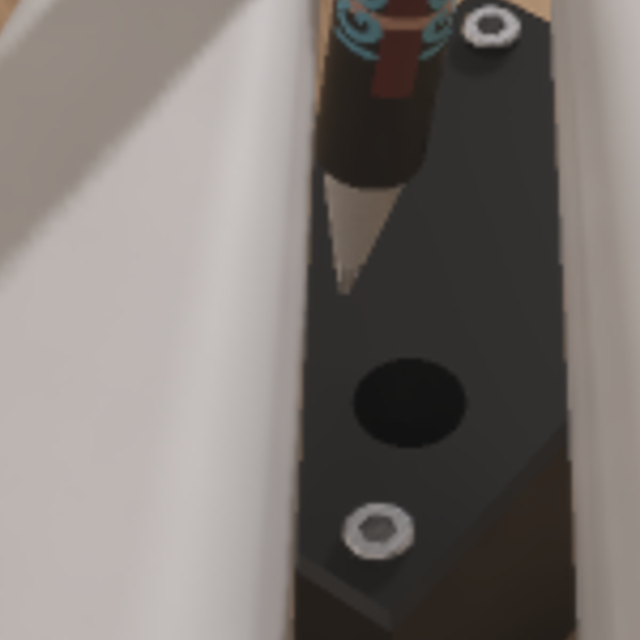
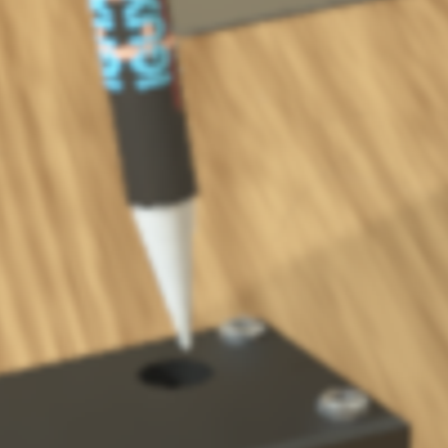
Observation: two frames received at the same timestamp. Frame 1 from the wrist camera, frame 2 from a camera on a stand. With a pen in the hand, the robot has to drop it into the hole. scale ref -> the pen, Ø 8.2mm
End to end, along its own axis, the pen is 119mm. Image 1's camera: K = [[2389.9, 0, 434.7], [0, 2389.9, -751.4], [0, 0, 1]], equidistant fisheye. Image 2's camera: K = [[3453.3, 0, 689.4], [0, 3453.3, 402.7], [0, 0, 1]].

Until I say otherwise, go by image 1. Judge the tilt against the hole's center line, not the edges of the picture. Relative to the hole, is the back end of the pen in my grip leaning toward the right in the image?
Yes
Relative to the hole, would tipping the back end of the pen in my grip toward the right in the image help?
No
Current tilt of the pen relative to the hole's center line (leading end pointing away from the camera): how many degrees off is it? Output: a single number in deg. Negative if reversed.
1
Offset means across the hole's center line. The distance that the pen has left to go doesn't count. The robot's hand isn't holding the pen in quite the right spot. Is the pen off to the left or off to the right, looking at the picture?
It's off to the left.
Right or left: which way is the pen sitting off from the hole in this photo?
left
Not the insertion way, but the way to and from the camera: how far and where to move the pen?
6.5 mm closer to the camera
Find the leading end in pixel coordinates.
(344, 289)
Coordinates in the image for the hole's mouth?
(409, 402)
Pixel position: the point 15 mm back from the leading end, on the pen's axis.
(365, 168)
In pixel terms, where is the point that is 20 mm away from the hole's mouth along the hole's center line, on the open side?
(407, 246)
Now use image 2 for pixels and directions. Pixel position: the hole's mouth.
(175, 373)
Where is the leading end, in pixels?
(187, 345)
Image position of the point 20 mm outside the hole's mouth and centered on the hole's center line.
(167, 209)
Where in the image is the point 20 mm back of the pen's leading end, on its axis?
(158, 175)
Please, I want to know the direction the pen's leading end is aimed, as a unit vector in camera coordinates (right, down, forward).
[0.10, 0.93, 0.35]
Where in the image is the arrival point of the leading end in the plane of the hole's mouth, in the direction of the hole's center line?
(189, 400)
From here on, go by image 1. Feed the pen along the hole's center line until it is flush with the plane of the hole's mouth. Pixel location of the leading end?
(346, 339)
